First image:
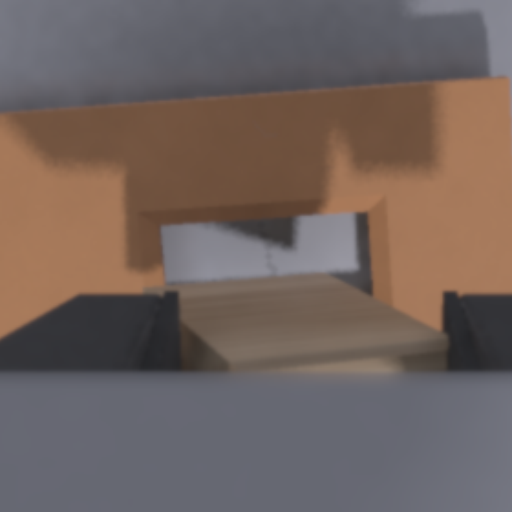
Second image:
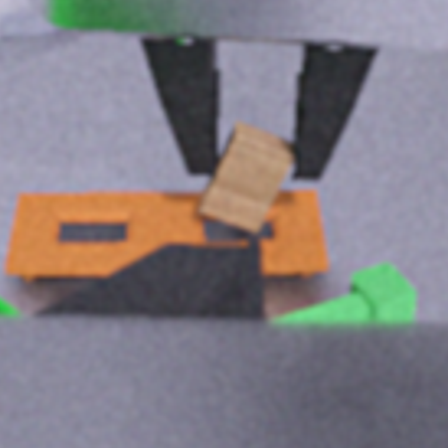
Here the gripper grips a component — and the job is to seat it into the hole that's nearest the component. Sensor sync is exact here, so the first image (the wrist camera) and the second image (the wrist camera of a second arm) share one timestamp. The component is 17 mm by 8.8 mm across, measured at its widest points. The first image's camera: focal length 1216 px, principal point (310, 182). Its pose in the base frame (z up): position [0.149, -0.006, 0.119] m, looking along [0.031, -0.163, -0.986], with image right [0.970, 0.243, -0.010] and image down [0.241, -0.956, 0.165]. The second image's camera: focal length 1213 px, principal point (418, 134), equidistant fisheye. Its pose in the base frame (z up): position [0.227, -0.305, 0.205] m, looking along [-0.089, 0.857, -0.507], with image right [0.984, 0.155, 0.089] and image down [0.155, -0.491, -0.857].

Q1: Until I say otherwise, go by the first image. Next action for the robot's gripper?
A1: Tilt the component's tail end 21° left and 7° away from the camera, pivoting on its leading end. Roll it 4° counterclockwise, as seen from its tail end. Shift the component 2.1 mm right and 3.2 mm toward the camera. Then push it straight in.
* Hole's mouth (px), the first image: (267, 282)
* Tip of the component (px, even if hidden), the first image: (234, 325)
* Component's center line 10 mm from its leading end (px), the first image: (270, 353)
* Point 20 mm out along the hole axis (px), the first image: (255, 344)
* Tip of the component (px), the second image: (228, 214)
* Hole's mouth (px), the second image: (238, 225)
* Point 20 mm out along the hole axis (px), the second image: (239, 165)
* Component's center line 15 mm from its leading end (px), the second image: (249, 172)
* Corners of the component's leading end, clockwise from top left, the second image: (203, 198), (254, 216), (254, 231), (201, 212)
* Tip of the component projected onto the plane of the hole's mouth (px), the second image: (228, 230)
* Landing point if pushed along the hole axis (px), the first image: (238, 309)
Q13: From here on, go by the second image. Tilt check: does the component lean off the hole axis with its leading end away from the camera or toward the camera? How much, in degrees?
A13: 1° toward
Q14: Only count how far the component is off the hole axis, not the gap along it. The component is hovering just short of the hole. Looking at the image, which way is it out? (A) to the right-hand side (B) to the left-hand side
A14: B
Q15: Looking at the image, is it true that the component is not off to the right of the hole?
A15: Yes
